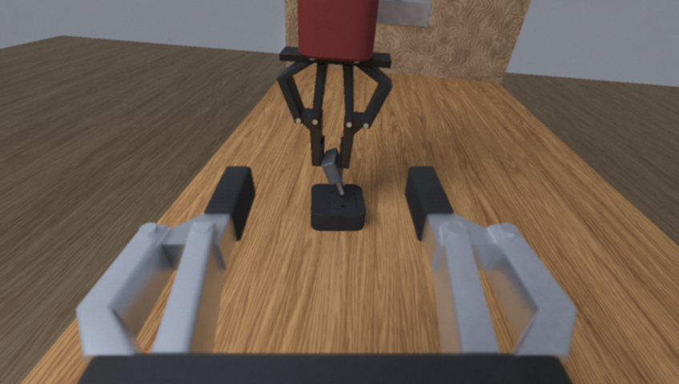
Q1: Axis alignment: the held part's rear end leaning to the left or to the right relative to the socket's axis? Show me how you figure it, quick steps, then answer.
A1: Bottom at x=342, y=189
30 mm back along its center line: x=333, y=165
If it were straight, that would be at x=345, y=165
The difference has a component of 11.9 px to the left
At about 0.98 px/mm, that's 11.9 / 0.98 = 12.1 mm
Its rear end leans asin(12.1 / 30) = 24° that way, so its bottom points to the right
Final answer: Left
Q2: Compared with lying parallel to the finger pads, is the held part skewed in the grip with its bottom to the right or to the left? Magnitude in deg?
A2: 23 degrees right
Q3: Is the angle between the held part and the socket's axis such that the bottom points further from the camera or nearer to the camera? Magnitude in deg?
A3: 5 degrees nearer
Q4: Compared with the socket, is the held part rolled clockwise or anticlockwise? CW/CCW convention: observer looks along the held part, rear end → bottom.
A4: Clockwise
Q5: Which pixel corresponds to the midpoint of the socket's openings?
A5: x=342, y=200
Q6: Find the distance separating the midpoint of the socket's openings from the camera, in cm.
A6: 33.7 cm
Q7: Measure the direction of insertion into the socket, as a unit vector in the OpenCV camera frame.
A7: [-0.06, 0.82, 0.58]
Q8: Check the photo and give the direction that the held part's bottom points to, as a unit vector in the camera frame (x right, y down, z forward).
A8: [0.34, 0.82, 0.45]
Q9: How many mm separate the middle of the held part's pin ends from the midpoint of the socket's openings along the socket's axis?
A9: 10.0 mm
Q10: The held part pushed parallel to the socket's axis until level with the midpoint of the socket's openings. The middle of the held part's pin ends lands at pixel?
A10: x=342, y=197
